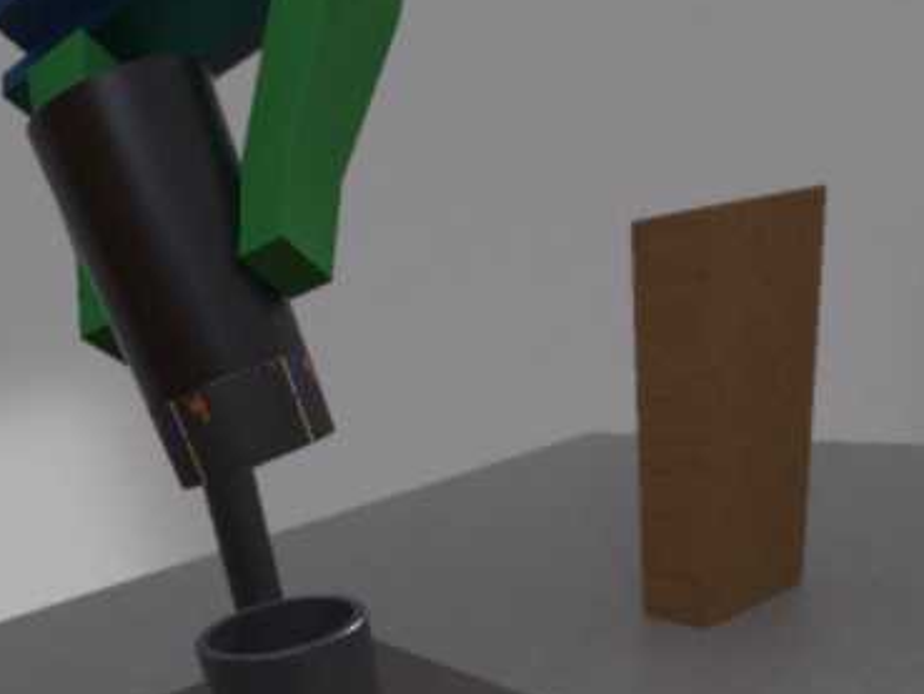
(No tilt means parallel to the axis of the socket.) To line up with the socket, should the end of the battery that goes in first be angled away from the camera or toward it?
away
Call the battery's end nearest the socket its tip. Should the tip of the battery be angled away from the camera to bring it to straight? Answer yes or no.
yes
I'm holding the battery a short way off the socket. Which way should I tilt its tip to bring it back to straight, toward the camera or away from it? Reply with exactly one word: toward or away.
away
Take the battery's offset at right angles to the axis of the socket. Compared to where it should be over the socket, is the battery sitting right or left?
right
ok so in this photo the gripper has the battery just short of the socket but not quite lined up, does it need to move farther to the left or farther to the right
farther to the left
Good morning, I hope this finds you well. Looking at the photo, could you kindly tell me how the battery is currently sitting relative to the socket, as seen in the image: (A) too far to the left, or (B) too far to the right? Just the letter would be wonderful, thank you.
B
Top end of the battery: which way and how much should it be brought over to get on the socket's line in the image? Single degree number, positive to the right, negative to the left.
9°
